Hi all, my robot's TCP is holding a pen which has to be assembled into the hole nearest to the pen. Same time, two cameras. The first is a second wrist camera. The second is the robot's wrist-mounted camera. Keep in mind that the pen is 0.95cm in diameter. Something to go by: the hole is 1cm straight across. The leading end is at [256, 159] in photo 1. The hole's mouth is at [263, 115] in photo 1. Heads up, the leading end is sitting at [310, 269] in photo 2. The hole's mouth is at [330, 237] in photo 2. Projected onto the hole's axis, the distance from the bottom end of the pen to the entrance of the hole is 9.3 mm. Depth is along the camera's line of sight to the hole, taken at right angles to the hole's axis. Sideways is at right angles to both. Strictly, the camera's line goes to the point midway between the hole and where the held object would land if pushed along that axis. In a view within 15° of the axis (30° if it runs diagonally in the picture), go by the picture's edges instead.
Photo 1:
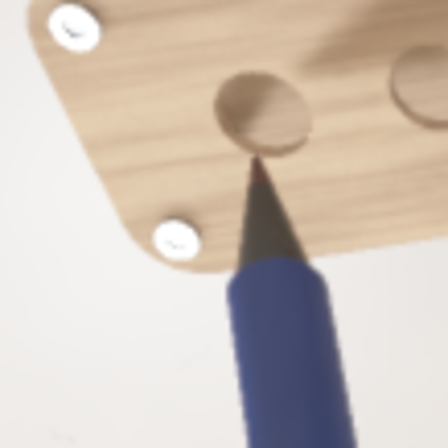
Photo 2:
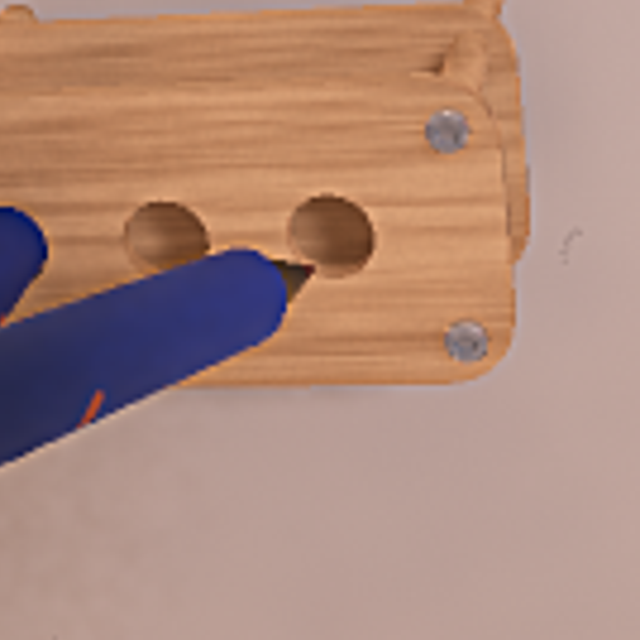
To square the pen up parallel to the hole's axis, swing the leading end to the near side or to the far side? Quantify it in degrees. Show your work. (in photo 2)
Leading end at [310, 269]
50 mm back along its center line: [96, 355]
If it were straight, that would be at [203, 543]
The difference has a component of 112.3 px to the near side
At about 10.65 px/mm, that's 112.3 / 10.65 = 10.5 mm
Its tail end leans asin(10.5 / 50) = 12° that way, so its leading end points to the far side
Final answer: 12° to the near side
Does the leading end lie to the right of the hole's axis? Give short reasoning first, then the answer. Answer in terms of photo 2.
Leading end at [310, 269], hole at [330, 237]
Gap along the axis ≈ 9.3 mm
Pushed straight in, it lands at [324, 232]
Its miss has a component of 7.3 px left
Scale that way ≈ 9.02 px/mm
Offset = 7.3 / 9.02 = 0.8 mm
Final answer: no
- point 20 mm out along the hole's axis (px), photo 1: [228, 204]
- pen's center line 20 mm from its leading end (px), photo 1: [279, 299]
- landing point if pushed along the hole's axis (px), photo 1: [271, 120]
